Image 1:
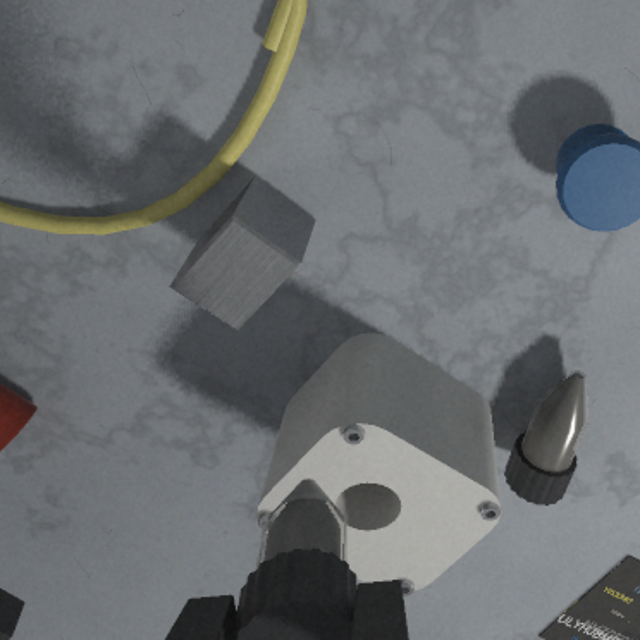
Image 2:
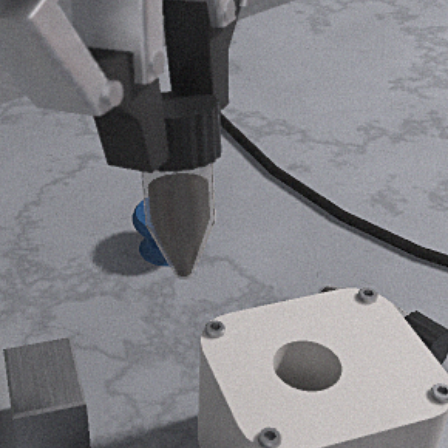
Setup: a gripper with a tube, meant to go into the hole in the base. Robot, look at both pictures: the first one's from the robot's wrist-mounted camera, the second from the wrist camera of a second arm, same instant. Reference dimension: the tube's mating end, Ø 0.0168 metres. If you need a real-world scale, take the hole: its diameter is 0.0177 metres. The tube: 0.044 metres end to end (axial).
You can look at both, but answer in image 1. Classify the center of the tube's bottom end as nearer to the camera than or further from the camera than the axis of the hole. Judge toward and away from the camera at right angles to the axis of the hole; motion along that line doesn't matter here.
Nearer

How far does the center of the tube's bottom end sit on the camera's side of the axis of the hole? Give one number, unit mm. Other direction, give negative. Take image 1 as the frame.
29.3

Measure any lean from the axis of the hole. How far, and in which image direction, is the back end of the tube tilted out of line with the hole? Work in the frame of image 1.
5.4° to the right

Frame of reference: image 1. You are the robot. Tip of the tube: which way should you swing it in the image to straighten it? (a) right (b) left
a
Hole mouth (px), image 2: (307, 365)
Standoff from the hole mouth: 22.6 mm
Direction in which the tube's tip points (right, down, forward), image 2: [0.06, 0.90, 0.44]
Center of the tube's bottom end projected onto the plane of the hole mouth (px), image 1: (322, 417)
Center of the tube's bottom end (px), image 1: (307, 486)
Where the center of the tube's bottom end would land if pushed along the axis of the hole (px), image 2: (183, 340)
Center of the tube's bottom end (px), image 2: (184, 275)
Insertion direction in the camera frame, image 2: [0.00, 0.80, 0.60]

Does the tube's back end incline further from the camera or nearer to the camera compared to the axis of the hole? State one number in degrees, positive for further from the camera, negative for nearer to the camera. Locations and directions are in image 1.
-10.4

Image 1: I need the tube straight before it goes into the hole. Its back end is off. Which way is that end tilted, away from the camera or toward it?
Toward the camera.
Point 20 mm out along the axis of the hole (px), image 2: (315, 307)
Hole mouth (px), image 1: (368, 507)
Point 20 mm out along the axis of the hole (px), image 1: (361, 571)

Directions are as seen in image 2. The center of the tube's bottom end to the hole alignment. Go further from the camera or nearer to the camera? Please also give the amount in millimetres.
Nearer, 4.7 mm
